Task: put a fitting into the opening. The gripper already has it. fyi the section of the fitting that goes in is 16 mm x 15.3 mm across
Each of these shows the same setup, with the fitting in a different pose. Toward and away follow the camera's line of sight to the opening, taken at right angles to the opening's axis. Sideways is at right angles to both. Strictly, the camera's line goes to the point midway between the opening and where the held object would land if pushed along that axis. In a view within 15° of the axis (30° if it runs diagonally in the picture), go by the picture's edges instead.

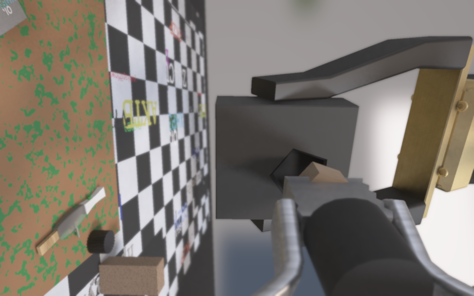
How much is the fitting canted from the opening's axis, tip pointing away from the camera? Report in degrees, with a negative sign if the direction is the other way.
-1.1
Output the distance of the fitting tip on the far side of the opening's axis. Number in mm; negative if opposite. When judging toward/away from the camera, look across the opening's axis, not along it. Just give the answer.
2.8
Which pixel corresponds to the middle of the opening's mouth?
(300, 176)
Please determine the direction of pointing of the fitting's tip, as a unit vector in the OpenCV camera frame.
[-0.02, -0.36, 0.93]

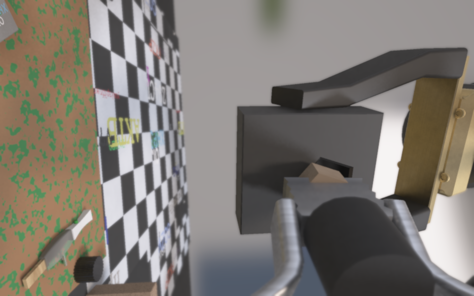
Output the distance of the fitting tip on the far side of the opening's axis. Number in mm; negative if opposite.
-3.8
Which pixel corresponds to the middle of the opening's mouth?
(326, 185)
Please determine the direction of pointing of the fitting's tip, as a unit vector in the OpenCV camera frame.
[-0.02, -0.34, 0.94]

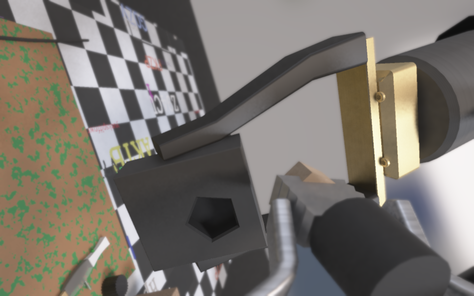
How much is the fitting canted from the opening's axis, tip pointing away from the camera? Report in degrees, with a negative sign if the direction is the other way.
-4.3
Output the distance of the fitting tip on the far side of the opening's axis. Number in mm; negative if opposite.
-13.5
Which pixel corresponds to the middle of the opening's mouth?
(212, 218)
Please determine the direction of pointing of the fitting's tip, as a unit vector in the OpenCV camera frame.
[-0.27, -0.36, 0.89]

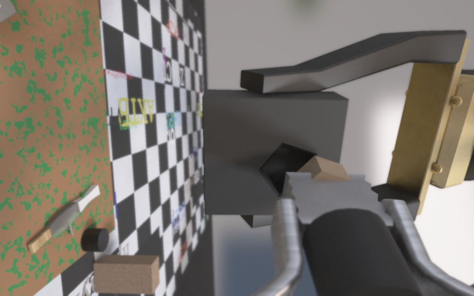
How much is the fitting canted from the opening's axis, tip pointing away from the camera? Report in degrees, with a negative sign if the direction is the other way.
-9.5
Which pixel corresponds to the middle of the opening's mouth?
(289, 170)
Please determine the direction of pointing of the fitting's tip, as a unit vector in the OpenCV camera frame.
[-0.01, -0.51, 0.86]

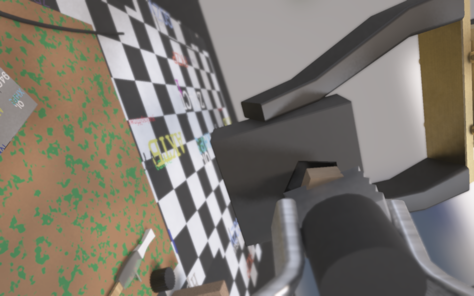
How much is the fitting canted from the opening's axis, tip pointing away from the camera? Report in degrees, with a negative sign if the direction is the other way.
2.8
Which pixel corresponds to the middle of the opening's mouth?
(314, 185)
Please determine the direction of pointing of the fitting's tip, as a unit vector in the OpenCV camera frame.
[0.06, -0.30, 0.95]

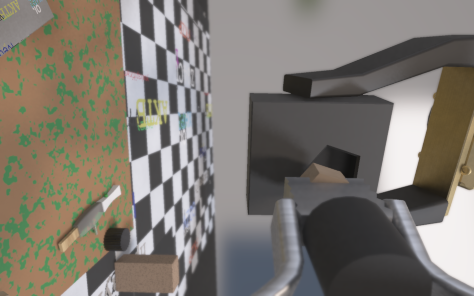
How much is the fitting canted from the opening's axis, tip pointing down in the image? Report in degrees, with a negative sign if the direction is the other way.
0.1
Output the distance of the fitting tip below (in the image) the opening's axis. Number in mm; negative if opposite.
1.7
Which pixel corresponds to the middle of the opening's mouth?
(333, 172)
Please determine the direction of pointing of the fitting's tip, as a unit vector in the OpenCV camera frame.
[0.00, -0.33, 0.94]

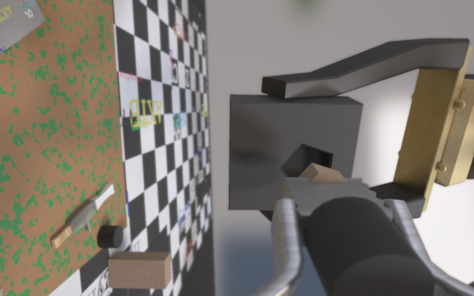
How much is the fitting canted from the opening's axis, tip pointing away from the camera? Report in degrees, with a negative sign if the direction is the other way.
0.0
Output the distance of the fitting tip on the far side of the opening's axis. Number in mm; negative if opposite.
0.0
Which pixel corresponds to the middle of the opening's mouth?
(307, 169)
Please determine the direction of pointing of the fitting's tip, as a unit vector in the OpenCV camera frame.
[-0.02, -0.34, 0.94]

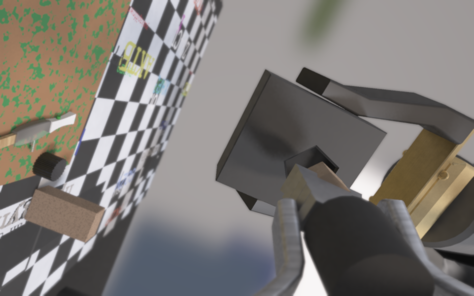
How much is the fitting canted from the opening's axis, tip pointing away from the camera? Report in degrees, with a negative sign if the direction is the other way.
-0.2
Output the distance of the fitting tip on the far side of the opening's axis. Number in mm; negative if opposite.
0.0
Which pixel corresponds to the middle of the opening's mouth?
(309, 172)
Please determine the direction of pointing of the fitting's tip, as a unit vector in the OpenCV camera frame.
[-0.02, -0.34, 0.94]
